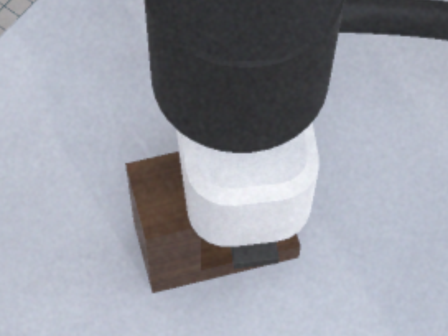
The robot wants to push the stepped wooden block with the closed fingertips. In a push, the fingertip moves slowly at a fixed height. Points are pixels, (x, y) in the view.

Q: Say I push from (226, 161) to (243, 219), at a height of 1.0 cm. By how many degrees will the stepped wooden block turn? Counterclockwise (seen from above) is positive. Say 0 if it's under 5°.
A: -30
